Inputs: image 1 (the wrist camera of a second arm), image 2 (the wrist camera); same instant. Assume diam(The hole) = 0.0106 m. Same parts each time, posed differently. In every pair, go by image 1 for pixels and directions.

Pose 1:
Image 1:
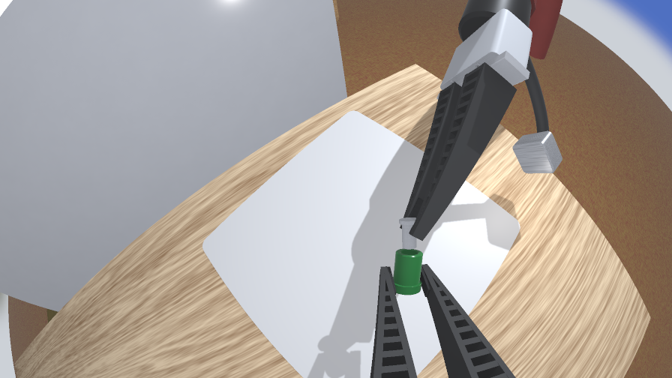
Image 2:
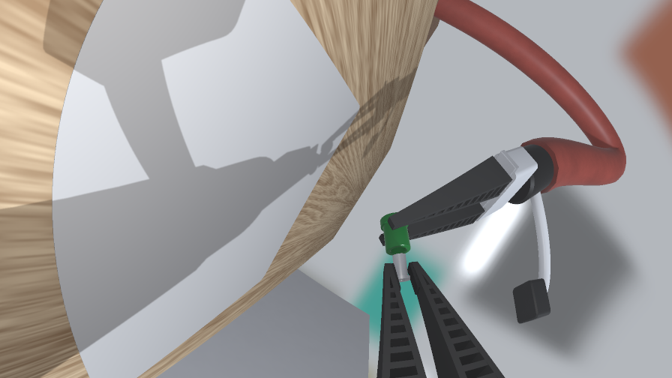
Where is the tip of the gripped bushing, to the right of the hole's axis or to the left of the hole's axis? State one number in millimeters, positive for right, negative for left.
0

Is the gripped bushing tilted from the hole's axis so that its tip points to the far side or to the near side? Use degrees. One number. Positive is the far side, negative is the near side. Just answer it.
2

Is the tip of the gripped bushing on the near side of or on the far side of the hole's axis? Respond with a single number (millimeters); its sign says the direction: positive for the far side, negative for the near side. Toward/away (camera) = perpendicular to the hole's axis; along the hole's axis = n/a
0
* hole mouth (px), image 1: [409, 252]
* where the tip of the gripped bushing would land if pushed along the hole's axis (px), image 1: [409, 252]
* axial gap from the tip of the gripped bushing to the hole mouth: 3 mm

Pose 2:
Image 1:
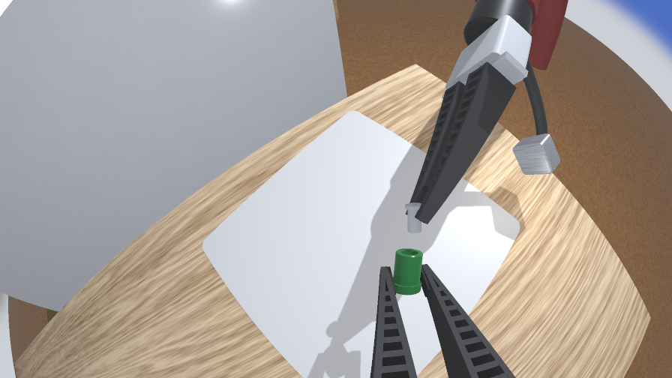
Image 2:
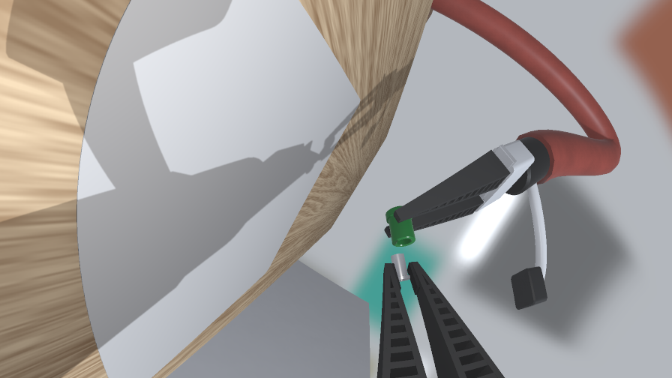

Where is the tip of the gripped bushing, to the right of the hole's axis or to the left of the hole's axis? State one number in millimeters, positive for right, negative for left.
2

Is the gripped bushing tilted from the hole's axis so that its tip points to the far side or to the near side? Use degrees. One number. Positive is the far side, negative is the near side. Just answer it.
6

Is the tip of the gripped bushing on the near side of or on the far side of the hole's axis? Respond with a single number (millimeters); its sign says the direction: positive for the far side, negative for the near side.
9
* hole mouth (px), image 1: [409, 252]
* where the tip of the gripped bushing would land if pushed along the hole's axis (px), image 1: [413, 248]
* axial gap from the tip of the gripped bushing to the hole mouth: 11 mm

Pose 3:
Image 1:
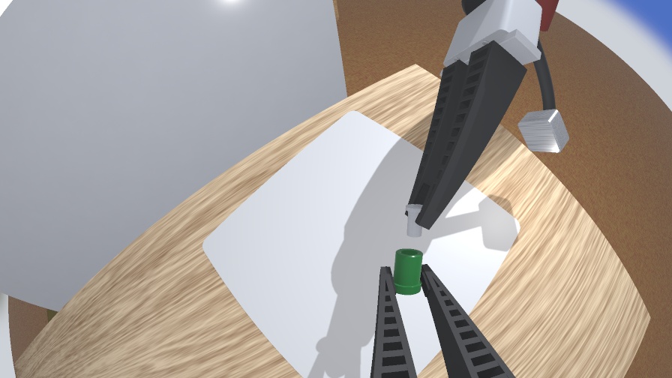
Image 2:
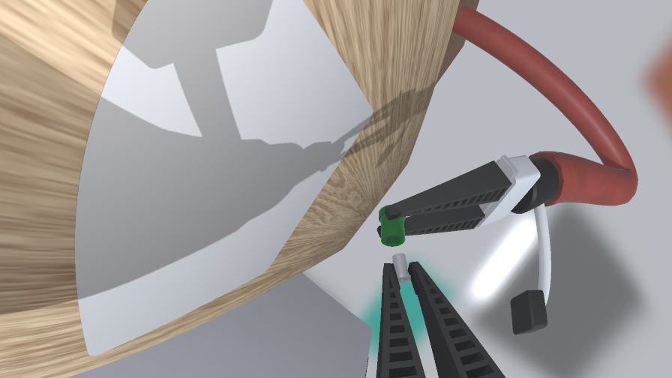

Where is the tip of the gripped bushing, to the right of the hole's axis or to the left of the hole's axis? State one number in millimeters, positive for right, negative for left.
2

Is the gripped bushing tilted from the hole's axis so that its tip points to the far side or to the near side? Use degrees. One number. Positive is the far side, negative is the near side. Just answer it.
7

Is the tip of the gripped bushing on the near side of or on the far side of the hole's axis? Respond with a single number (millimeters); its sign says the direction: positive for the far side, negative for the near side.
-3
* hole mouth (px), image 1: [409, 252]
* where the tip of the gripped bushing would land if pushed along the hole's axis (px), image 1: [412, 253]
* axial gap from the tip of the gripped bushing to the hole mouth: 12 mm
